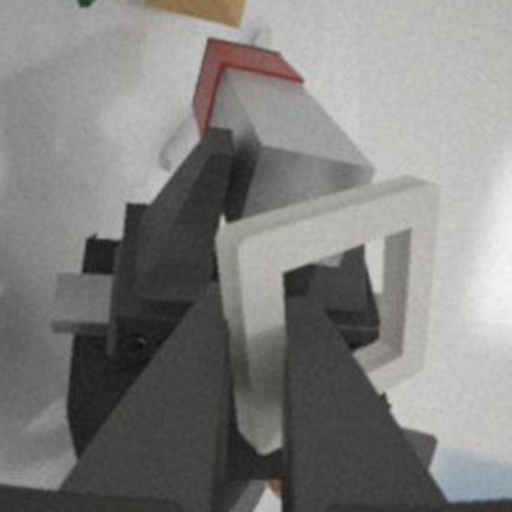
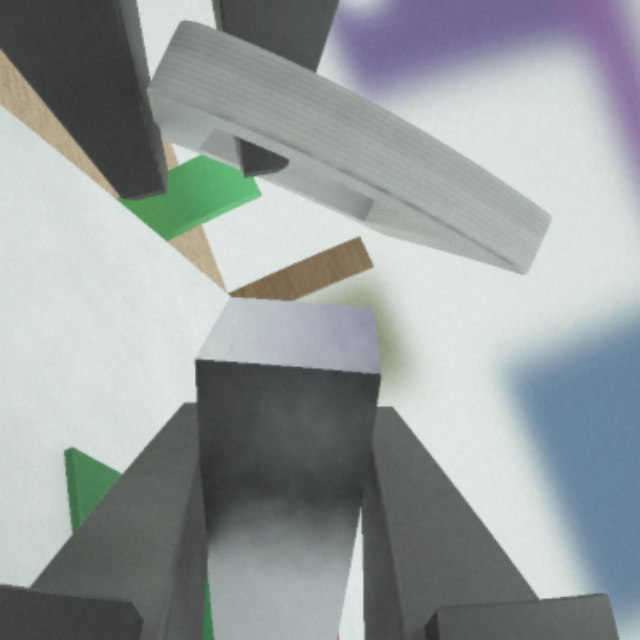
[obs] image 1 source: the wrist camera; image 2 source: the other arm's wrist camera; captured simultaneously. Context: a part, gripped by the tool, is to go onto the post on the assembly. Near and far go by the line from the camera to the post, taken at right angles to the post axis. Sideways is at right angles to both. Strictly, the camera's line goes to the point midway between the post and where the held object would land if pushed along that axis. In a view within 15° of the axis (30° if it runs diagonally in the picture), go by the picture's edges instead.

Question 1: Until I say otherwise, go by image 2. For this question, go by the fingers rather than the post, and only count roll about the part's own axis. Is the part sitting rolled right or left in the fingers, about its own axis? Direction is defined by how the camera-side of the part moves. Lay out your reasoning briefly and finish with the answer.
Across its leading end, its midline runs from [150, 120] to [442, 251]
Square in the fingers, that would run from [152, 122] to [450, 253]
So it's rolled about 7° right
Answer: right

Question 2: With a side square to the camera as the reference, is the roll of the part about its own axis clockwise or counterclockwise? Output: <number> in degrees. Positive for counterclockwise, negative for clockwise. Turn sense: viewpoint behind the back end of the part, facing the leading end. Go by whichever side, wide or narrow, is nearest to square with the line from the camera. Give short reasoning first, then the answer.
Across its leading end, its midline runs from [150, 120] to [442, 251]
Square to the camera, that would run from [155, 126] to [456, 254]
So it's rolled about 13° counterclockwise
Answer: 13

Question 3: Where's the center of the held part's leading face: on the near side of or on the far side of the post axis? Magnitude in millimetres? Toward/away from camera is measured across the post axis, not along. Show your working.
Image 2: leading end at [308, 184], post at [295, 329]
Image 1: leading end at [326, 304], post at [303, 210]
Let g be the gap along the axis, d the offset away from image 2's camera, and s the offset to the right in image 2
s ≈ 0.6 mm
In image 2 it looks 14.5 mm out along the axis: 0.92 g + 0.39 d = 14.5
In image 1 it looks 13.6 mm out along the axis: 0.52 g - 0.68 d + 0.52 s = 13.6
Solving: g = 18.2 mm, d = -5.7 mm
Answer: 5.7 mm to the near side

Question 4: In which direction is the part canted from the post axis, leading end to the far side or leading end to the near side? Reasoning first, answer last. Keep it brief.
If it were straight, the part would be seen about 83° from end-on
It's seen about 96° from end-on
Its back end leans 96 - 83 = 13° to the far side, so its leading end points to the near side
Answer: near side

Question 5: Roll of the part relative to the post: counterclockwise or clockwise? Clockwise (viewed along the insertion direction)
counterclockwise

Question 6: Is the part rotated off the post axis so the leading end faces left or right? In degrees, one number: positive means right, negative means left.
-20

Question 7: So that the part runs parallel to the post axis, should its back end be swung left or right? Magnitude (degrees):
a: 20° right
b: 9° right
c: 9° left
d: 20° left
d
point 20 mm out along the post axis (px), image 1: [337, 280]
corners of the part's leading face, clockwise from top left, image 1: [213, 227], [412, 172], [400, 355], [238, 436]
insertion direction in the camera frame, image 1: [-0.18, -0.63, 0.76]
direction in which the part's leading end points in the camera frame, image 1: [-0.54, -0.41, 0.73]
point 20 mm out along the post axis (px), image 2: [304, 160]
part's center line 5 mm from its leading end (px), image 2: [329, 140]
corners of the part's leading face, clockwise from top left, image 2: [144, 88], [534, 279], [385, 236], [154, 136]
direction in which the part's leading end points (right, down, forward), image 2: [-0.40, 0.87, 0.29]
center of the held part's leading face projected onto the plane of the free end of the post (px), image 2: [298, 349]
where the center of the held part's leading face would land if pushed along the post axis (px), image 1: [298, 239]
